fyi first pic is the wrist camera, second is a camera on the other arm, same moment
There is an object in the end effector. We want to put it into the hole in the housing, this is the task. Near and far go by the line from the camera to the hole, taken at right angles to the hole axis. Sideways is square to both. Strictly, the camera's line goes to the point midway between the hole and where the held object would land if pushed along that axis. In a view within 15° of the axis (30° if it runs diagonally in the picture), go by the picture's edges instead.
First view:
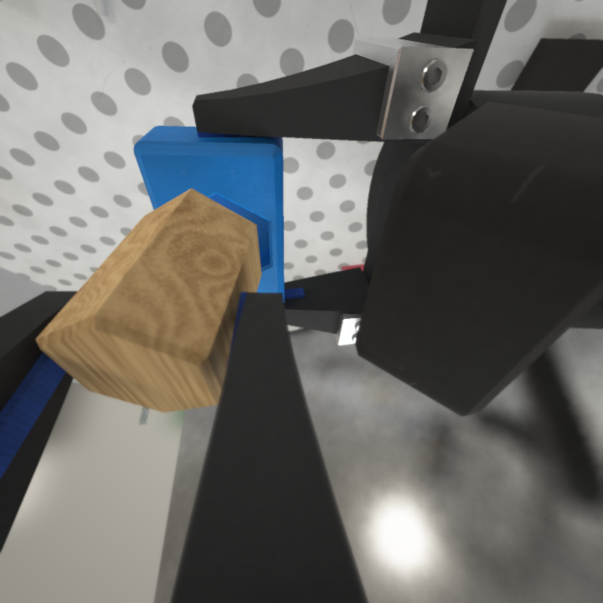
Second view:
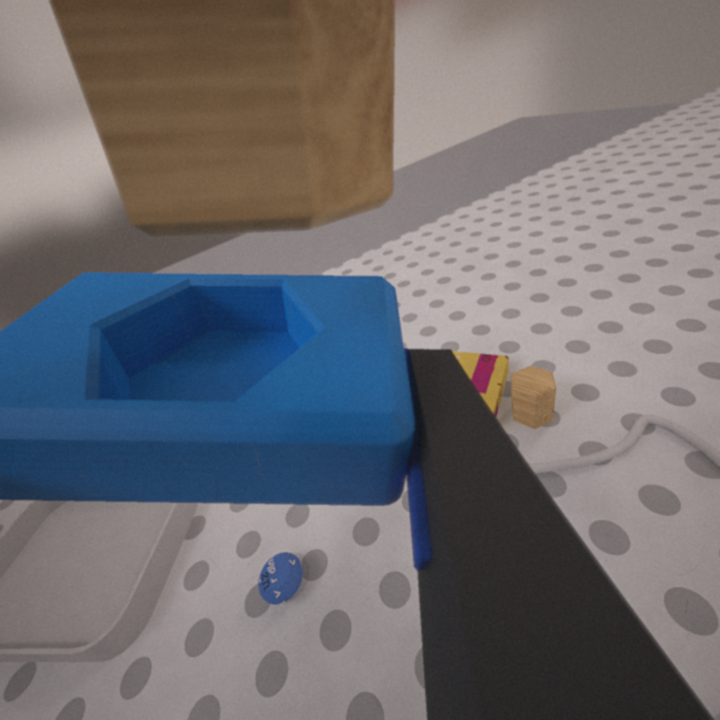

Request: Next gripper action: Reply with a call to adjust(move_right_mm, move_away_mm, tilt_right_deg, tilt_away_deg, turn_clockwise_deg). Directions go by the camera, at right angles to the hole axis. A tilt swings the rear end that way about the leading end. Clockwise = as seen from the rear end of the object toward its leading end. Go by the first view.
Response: adjust(4.1, 10.2, 7, -6, 1)
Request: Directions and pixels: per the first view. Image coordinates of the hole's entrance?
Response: (224, 245)
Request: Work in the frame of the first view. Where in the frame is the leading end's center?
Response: (208, 244)
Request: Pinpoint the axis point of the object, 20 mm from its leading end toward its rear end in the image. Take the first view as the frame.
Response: (177, 303)
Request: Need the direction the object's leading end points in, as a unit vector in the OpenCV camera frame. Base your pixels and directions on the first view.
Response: [0.10, -0.73, 0.67]
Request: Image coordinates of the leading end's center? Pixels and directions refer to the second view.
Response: (263, 211)
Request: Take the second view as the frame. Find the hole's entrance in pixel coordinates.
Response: (207, 325)
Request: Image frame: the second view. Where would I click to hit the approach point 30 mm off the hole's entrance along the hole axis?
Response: (114, 51)
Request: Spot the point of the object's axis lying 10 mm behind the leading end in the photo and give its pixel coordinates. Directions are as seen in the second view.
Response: (244, 105)
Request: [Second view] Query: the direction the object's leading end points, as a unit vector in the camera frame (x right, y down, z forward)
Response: [0.04, 0.85, 0.52]
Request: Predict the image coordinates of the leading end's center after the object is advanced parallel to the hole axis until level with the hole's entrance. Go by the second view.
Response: (282, 326)
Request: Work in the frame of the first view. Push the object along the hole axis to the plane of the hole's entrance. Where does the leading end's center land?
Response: (218, 212)
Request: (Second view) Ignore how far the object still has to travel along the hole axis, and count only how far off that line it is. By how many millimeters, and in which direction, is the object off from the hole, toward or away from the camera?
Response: 4.2 mm toward the camera
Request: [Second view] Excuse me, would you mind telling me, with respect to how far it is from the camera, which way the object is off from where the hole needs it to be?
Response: Too near the camera
